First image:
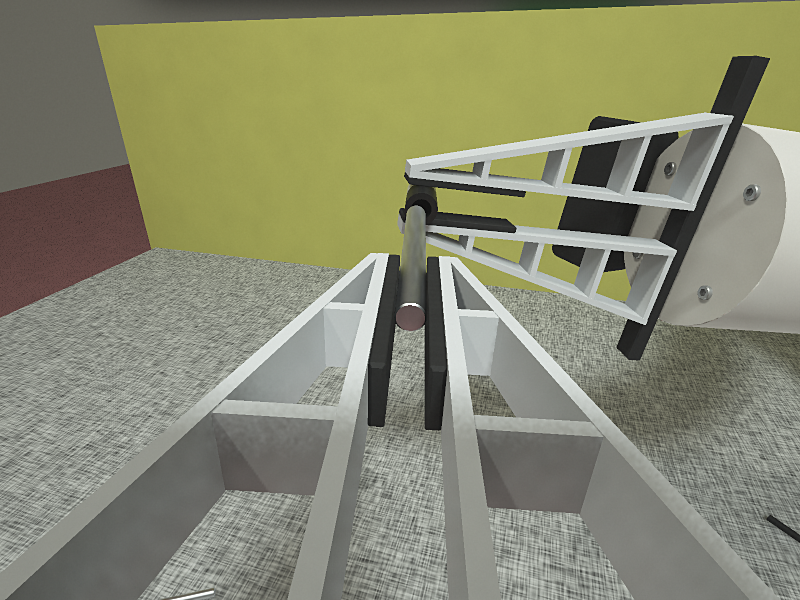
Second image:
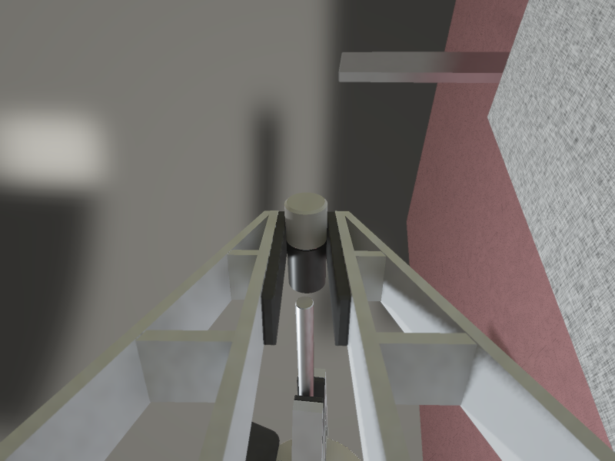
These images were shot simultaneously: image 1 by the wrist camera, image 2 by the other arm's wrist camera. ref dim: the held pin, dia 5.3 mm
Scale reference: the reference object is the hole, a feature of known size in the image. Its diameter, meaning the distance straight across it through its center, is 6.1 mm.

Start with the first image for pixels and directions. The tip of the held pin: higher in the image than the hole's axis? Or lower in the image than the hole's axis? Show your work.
Tip at (415, 214), hole at (421, 209)
Gap along the axis ≈ 9.6 mm
Pushed straight in, it lands at (416, 205)
Its miss has a component of 3.6 px toward the top of the picture
Scale that way ≈ 3.33 px/mm
Offset = 3.6 / 3.33 = 1.1 mm
=> Higher

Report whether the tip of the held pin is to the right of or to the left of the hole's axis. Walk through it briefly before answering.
Tip at (415, 214), hole at (421, 209)
Gap along the axis ≈ 9.6 mm
Pushed straight in, it lands at (416, 205)
Its miss has a component of 4.9 px to the left
Scale that way ≈ 3.37 px/mm
Offset = 4.9 / 3.37 = 1.5 mm
=> Left

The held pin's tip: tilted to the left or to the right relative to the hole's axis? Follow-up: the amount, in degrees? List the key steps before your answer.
Tip at (415, 214)
50 mm back along its center line: (411, 289)
If it were straight, that would be at (411, 289)
The difference has a component of 0.0 px to the right
At about 5.48 px/mm, that's 0.0 / 5.48 = 0.0 mm
Its tail end leans asin(0.0 / 50) = 0° that way
=> 0 degrees
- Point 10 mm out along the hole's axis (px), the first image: (421, 218)
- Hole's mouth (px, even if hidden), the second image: (307, 280)
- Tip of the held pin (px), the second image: (304, 302)
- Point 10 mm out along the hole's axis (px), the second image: (307, 307)
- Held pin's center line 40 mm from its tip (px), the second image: (306, 384)
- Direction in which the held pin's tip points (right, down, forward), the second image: [-0.02, -0.82, -0.57]
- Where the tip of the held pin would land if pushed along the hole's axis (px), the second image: (303, 276)

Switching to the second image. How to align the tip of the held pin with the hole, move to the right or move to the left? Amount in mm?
Right, 0.8 mm
